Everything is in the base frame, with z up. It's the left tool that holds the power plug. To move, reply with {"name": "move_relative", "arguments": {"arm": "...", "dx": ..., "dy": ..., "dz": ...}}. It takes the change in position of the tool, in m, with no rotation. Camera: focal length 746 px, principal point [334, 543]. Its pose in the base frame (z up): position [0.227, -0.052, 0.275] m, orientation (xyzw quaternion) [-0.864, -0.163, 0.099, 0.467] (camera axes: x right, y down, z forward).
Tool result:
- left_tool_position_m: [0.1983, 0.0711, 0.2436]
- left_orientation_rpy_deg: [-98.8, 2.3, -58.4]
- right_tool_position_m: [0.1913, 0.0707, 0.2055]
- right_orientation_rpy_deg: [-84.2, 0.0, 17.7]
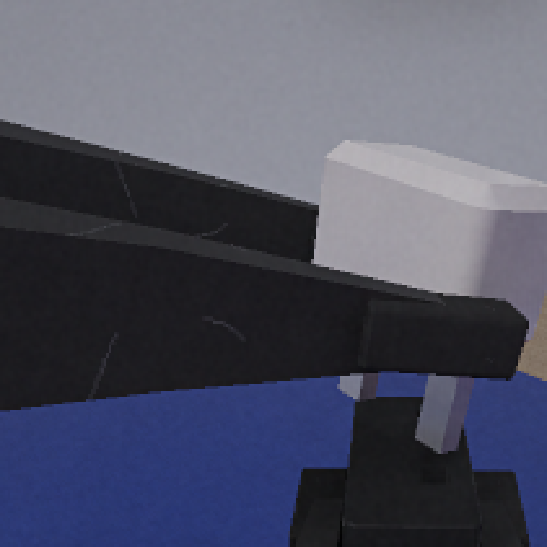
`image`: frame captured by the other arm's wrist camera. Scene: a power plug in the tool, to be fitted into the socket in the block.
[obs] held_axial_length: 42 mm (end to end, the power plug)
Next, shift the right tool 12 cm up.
{"name": "move_relative", "arguments": {"arm": "right", "dx": 0.0000, "dy": 0.0000, "dz": 0.1200}}
